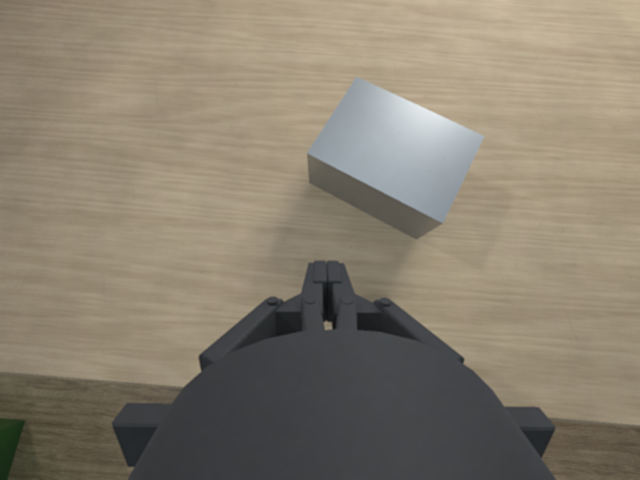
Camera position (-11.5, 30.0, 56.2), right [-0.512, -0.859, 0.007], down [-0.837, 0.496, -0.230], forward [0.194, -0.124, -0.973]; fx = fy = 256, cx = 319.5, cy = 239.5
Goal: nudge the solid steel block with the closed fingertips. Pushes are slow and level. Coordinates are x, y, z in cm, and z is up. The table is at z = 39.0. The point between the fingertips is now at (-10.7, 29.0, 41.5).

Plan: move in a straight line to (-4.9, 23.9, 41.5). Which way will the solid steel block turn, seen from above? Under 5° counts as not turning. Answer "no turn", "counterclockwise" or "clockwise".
clockwise

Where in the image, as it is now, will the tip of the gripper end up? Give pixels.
(347, 159)

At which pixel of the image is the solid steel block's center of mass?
(387, 162)

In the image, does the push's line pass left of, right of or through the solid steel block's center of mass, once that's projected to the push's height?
Left of it
